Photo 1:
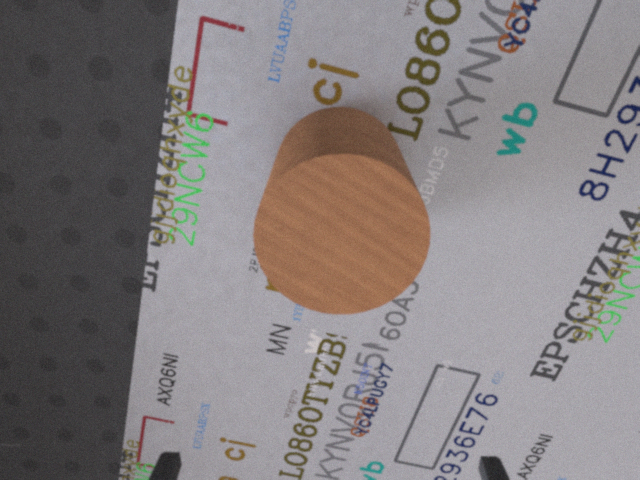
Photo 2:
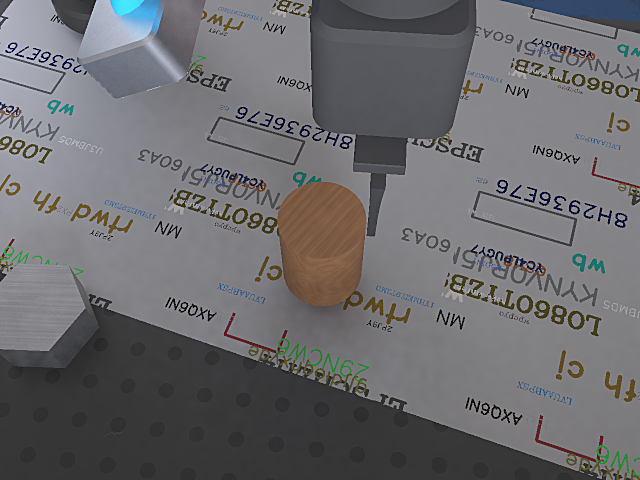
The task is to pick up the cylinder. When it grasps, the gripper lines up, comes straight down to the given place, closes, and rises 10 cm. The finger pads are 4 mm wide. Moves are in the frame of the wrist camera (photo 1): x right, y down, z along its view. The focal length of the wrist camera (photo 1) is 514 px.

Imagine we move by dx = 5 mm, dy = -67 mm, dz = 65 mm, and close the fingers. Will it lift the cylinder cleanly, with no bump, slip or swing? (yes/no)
yes

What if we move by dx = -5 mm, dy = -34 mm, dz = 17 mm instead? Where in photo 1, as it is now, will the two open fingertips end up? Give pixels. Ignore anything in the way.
[181, 290] and [438, 292]

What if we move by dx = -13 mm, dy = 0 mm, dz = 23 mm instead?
[156, 420] and [402, 423]

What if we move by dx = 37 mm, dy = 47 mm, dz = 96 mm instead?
[337, 474] and [497, 476]

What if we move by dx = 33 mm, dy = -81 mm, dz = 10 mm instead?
[333, 98] and [607, 98]

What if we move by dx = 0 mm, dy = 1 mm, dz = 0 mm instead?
[181, 461] and [478, 465]

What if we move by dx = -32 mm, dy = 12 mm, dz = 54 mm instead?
[128, 422] and [327, 424]
